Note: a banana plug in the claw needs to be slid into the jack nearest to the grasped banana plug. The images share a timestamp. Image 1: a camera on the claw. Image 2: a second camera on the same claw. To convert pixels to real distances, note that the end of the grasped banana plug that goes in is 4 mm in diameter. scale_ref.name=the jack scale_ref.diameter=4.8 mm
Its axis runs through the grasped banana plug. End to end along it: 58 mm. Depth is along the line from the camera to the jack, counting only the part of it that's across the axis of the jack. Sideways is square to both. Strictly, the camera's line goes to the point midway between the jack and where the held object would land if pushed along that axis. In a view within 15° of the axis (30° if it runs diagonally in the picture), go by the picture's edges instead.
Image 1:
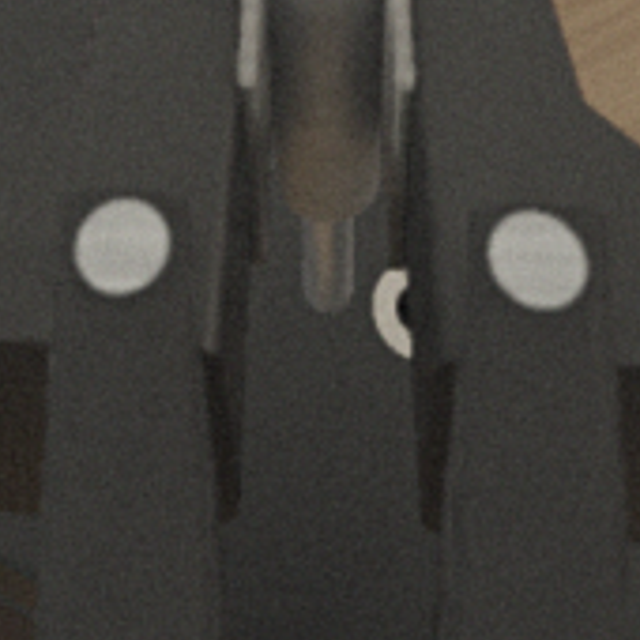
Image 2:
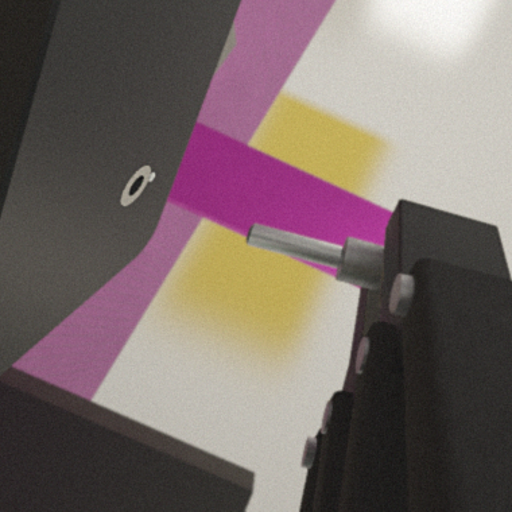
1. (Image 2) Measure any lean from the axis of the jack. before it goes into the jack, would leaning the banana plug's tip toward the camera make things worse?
yes

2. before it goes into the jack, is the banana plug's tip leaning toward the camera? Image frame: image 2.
yes

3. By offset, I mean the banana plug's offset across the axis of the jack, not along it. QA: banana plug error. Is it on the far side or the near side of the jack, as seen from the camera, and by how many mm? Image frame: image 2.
Near side, 13.3 mm

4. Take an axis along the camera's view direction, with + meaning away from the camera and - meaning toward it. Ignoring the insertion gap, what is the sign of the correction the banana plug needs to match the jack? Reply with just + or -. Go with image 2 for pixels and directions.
+

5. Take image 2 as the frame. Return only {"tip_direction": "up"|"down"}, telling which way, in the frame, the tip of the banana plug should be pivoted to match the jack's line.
{"tip_direction": "up"}
